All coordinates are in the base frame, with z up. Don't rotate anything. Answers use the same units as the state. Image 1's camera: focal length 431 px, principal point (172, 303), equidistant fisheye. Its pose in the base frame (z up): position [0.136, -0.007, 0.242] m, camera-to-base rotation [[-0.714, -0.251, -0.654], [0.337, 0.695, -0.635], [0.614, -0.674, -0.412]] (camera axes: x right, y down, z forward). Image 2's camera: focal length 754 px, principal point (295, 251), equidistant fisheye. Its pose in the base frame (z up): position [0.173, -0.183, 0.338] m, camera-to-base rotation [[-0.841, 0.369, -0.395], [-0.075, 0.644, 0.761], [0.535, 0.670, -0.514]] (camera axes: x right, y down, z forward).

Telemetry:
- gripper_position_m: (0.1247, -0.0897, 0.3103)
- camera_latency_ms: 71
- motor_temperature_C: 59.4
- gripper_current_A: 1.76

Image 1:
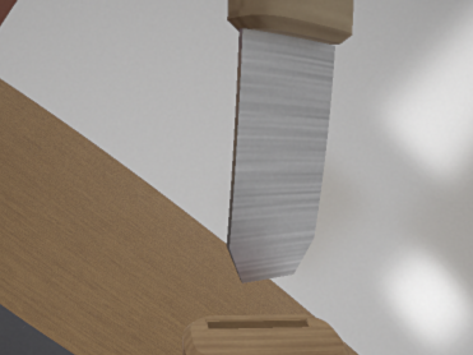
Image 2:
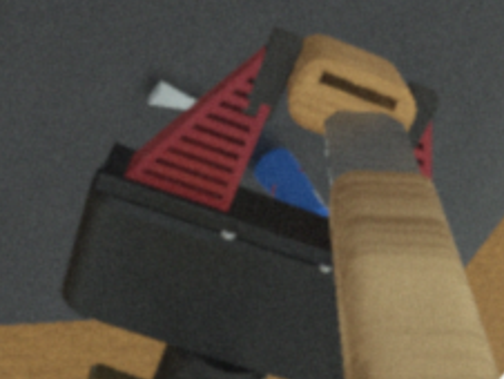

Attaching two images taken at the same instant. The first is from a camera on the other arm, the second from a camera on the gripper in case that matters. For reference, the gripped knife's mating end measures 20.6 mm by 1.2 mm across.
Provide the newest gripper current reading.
1.76 A
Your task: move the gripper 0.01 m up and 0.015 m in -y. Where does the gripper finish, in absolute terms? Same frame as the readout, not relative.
(0.1247, -0.1047, 0.3203)
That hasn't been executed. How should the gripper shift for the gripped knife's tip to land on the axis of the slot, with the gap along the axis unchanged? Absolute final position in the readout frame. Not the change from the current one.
(0.1239, -0.0917, 0.3100)
